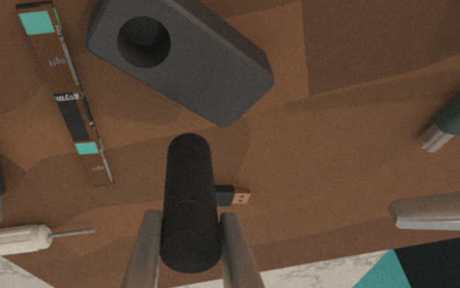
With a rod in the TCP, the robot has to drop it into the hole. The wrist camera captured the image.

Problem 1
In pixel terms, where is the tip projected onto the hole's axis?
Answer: (143, 75)
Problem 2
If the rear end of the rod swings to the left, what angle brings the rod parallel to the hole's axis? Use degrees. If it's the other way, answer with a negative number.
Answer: -3
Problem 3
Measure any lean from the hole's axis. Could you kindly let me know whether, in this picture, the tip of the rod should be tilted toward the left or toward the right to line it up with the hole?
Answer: The tip should be tilted toward the left.
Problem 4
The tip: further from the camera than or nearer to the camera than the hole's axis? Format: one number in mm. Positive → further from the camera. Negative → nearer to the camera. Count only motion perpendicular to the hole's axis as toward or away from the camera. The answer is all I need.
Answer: 41
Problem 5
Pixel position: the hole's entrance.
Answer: (144, 43)
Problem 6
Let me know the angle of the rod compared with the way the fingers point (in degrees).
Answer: 0
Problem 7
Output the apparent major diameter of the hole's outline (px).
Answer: 55
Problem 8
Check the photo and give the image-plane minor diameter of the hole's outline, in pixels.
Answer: 51
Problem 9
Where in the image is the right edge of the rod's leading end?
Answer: (210, 152)
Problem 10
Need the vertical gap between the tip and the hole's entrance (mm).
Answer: 21
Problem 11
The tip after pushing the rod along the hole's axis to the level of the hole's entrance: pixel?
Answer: (186, 122)
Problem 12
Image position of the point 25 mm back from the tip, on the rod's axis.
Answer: (189, 183)
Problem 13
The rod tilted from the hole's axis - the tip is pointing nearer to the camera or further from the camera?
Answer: Further
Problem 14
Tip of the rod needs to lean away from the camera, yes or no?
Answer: No
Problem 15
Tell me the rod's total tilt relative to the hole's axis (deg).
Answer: 15
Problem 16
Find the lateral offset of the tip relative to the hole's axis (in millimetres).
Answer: 44
